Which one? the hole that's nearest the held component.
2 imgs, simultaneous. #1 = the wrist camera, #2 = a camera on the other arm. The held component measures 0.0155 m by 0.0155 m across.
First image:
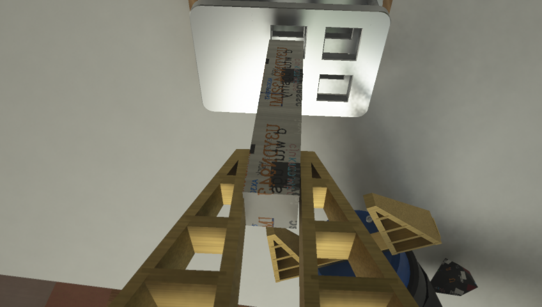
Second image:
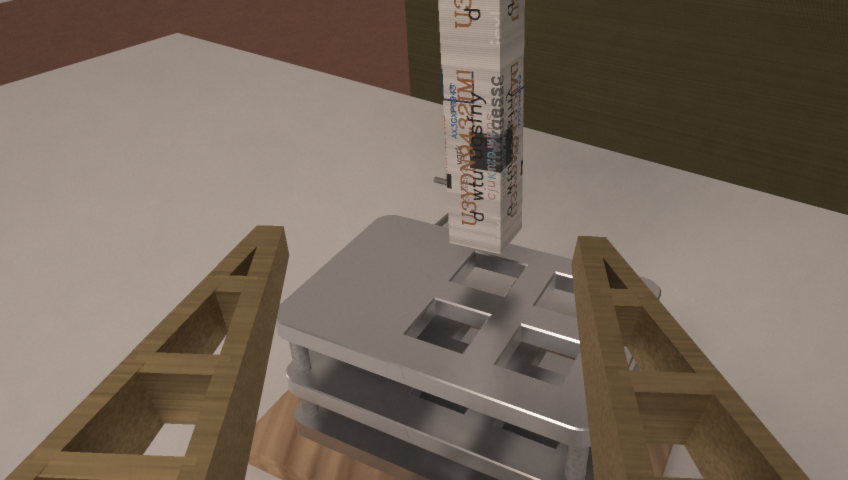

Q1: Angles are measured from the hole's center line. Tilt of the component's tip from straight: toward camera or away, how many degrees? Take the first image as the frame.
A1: Away, 2°
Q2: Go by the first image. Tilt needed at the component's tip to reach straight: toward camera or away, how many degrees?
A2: Toward, 2°
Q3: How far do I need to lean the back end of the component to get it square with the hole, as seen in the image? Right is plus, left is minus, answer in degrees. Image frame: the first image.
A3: 2°
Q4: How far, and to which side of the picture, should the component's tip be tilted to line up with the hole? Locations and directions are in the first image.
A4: 2° to the left
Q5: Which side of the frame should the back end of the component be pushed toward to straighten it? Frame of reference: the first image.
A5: Right
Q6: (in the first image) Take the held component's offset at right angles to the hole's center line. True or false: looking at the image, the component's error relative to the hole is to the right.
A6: False
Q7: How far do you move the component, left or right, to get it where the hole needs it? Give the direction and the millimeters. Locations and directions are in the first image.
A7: 0.9 mm right
